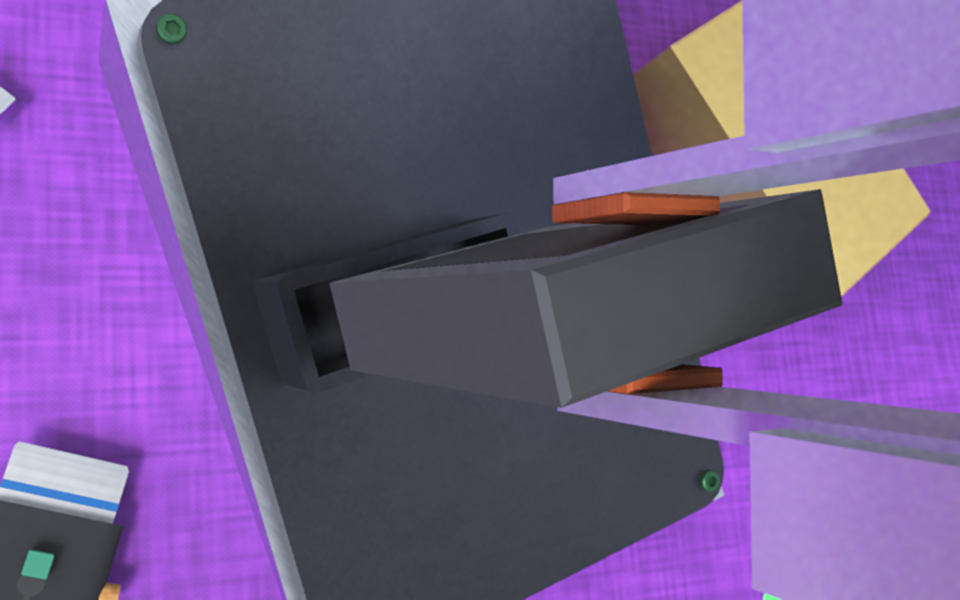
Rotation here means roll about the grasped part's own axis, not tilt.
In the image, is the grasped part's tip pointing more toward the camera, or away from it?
away
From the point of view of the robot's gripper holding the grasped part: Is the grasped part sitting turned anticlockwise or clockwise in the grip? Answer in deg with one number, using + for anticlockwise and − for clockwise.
+13
